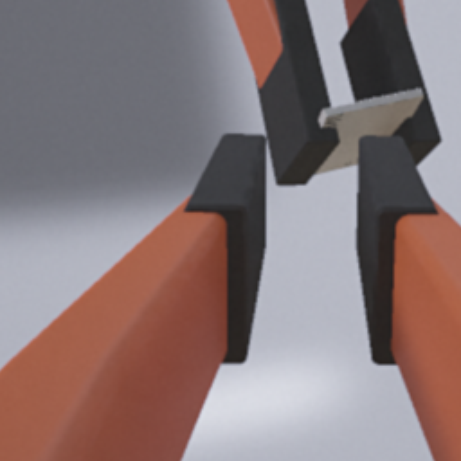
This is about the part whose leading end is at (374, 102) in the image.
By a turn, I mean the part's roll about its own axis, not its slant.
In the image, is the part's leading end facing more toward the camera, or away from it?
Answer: toward
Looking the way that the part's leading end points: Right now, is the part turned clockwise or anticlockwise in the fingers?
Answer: clockwise
